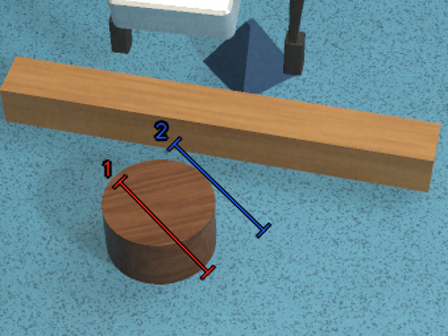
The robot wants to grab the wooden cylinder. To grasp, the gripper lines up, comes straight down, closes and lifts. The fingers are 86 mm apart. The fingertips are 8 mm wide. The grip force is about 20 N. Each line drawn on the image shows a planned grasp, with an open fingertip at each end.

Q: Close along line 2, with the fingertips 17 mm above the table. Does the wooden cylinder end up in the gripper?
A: No.
